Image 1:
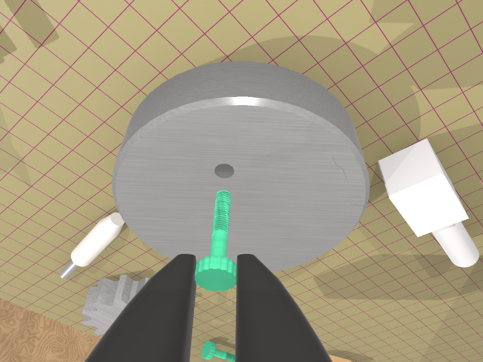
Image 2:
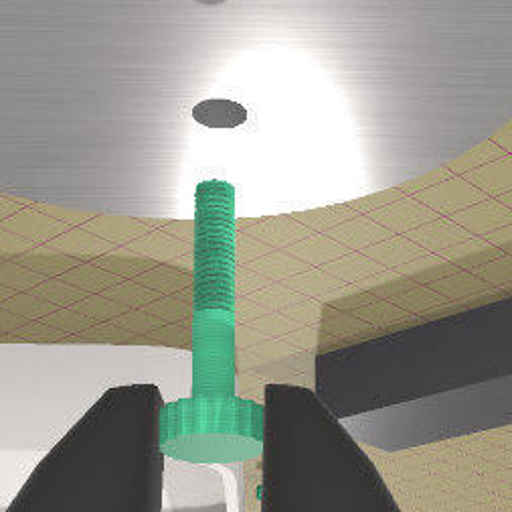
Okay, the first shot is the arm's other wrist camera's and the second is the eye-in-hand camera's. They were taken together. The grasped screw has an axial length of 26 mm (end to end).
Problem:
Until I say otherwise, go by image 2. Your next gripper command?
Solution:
It's lined up and straight, so guide it straight in.

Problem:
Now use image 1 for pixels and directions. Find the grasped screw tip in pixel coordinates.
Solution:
[223, 194]

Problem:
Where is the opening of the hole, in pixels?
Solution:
[224, 171]

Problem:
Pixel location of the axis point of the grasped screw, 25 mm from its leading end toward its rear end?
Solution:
[215, 276]

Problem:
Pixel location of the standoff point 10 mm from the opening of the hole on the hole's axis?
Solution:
[222, 197]

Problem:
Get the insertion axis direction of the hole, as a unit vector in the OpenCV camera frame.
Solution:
[0.01, -0.70, 0.71]

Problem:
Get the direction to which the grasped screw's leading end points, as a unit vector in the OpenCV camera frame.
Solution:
[0.03, -0.70, 0.71]

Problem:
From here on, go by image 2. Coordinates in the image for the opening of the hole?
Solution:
[220, 114]

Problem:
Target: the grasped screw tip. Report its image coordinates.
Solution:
[215, 188]

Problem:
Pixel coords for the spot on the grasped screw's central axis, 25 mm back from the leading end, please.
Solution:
[213, 438]

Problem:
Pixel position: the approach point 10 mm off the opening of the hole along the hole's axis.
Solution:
[217, 203]

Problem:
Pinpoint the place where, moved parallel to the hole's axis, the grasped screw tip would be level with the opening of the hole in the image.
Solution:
[217, 111]

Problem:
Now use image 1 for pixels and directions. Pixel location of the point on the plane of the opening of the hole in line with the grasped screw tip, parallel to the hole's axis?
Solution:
[225, 172]
